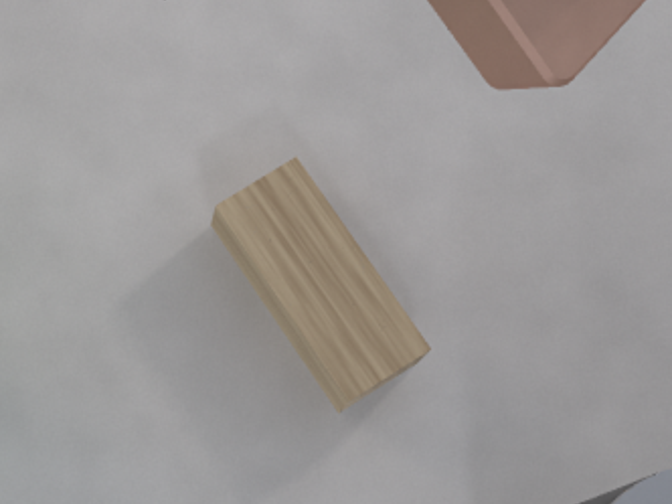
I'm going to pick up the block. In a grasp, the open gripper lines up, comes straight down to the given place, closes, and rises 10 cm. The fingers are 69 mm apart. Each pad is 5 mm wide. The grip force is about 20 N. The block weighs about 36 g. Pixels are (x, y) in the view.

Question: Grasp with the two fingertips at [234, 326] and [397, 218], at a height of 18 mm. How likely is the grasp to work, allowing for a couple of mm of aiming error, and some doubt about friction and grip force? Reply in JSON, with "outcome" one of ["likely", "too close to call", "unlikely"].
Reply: {"outcome": "likely"}
